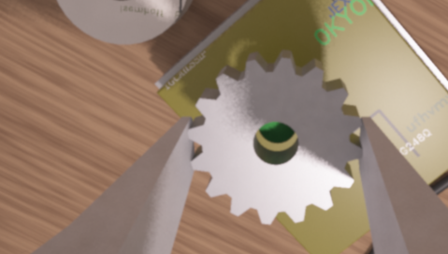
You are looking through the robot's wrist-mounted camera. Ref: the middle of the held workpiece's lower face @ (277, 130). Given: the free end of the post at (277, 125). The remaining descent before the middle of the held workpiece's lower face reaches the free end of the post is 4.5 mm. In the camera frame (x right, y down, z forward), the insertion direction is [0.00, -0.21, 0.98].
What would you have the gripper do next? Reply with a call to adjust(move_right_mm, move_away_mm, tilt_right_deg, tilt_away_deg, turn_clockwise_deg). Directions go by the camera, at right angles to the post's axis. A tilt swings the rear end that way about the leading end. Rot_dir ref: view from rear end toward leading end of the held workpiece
adjust(0.0, -0.1, 0, 0, 0)

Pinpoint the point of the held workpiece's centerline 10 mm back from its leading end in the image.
(275, 142)

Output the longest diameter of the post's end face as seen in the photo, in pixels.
39 px

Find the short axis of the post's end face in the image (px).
37 px

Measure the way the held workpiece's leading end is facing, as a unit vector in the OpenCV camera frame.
[0.00, -0.21, 0.98]

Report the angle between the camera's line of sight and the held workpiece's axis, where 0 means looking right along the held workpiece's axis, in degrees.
20°

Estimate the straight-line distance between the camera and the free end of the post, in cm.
17.8 cm

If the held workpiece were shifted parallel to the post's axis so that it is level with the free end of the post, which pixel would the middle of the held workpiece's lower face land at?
(277, 125)
